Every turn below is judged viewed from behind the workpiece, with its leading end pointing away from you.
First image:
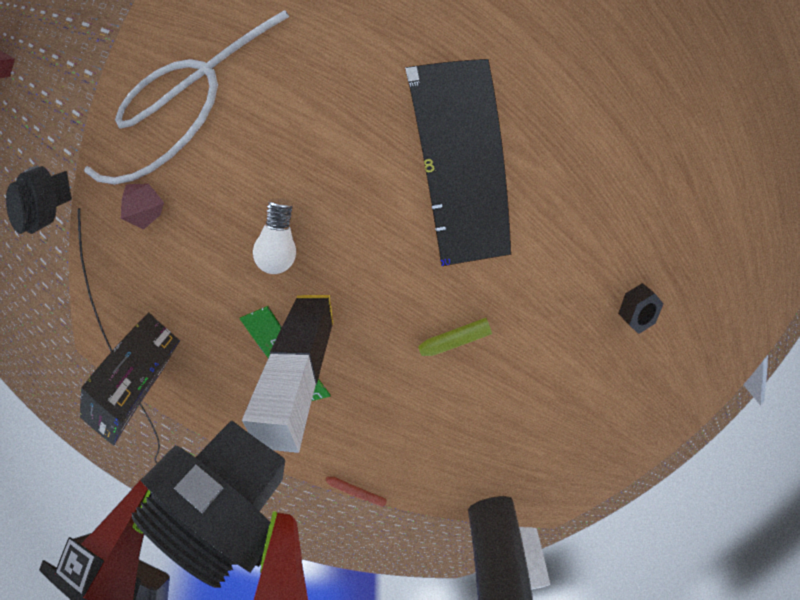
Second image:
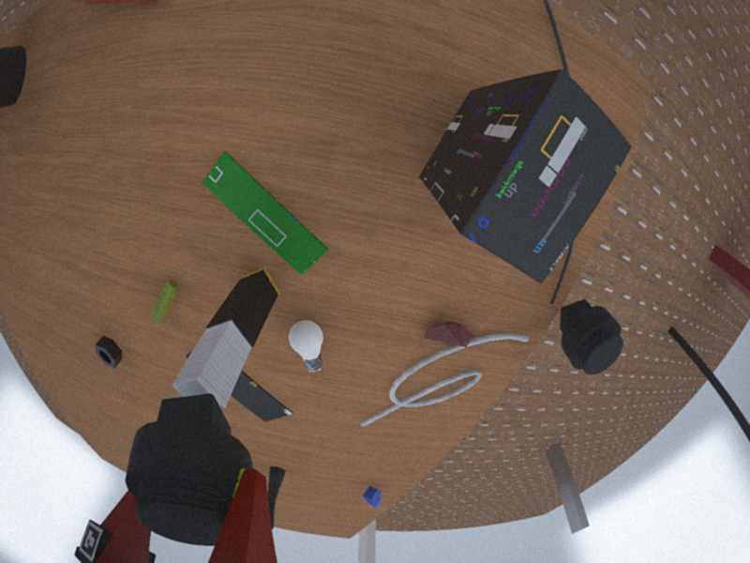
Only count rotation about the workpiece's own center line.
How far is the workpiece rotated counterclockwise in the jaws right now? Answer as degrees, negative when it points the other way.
-21

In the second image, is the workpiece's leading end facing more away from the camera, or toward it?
Away

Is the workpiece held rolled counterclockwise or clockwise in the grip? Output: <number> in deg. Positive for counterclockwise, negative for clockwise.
-21
